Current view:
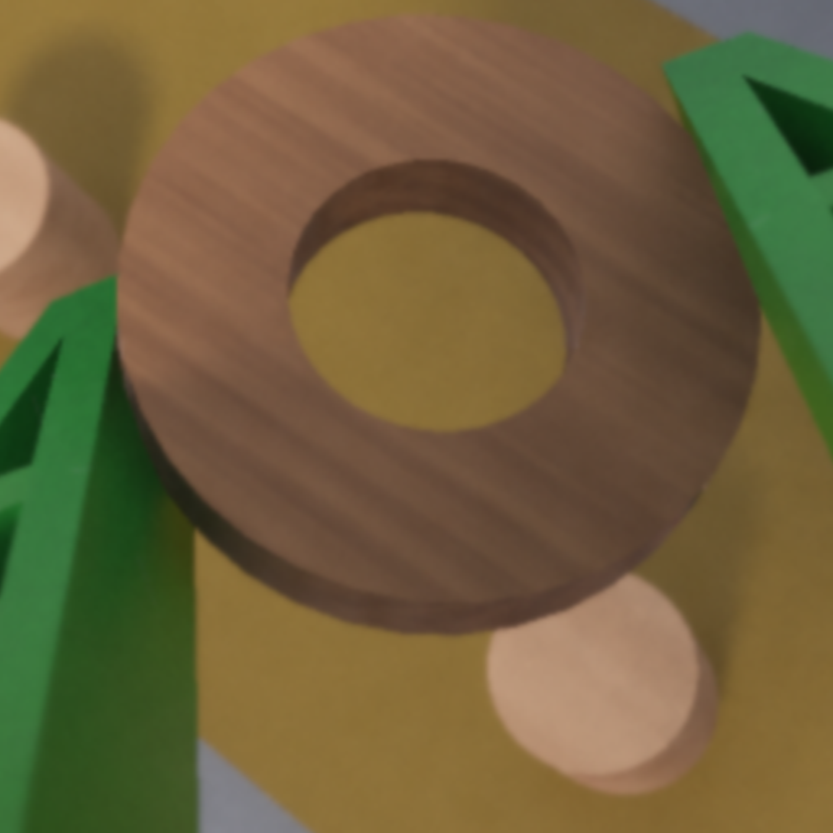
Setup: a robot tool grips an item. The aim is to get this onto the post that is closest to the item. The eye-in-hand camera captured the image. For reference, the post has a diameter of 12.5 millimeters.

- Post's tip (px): [591, 669]
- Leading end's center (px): [423, 340]
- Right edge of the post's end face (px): [696, 664]
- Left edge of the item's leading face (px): [120, 333]
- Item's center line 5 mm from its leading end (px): [434, 297]
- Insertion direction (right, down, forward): [0.33, 0.29, 0.90]
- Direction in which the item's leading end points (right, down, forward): [0.04, 0.41, 0.91]
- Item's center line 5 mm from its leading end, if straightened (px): [401, 310]
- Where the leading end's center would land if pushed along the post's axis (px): [547, 503]

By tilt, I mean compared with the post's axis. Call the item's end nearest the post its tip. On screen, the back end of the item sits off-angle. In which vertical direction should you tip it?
Down

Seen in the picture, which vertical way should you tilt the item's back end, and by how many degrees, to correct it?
Down, 6°

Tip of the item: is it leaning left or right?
Left.

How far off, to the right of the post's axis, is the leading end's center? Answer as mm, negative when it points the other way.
-2

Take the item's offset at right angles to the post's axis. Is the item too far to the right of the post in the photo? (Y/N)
N

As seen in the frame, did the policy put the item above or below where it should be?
Above
